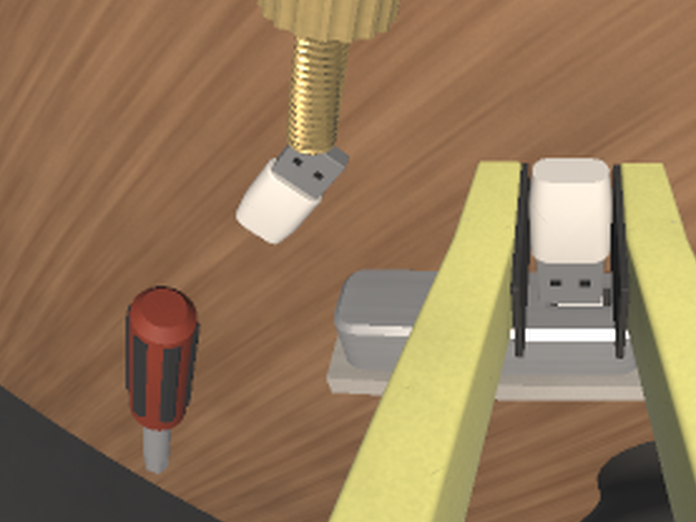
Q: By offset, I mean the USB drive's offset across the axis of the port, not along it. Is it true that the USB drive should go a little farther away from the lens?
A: Yes
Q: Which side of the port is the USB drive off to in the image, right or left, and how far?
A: Left, 2.1 mm
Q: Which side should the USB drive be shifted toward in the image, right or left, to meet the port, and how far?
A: Right, 2.1 mm
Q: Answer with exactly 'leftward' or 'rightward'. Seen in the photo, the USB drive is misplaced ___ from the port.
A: leftward
